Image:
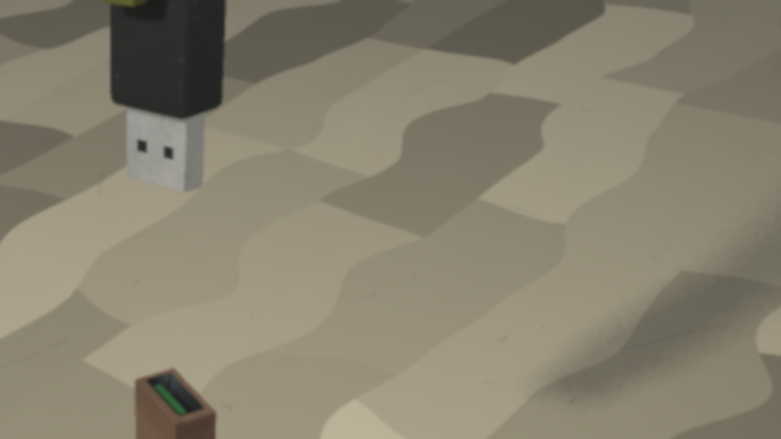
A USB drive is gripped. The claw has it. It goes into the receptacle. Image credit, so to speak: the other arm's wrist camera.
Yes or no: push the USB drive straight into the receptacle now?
No. Tilt the USB drive's back end 7° toward the camera, pivoting on its lower end. Roll it 21° clockwise, as seen from its back end. Shift the USB drive 2 mm right. Then guide it straight in.
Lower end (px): (164, 182)
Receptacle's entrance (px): (174, 393)
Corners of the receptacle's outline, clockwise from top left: (145, 379), (170, 372), (205, 408), (178, 416)
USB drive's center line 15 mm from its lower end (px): (165, 84)
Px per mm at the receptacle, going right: 5.8
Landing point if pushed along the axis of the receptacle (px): (163, 392)
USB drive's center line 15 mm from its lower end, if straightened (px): (164, 88)
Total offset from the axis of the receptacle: 2 mm
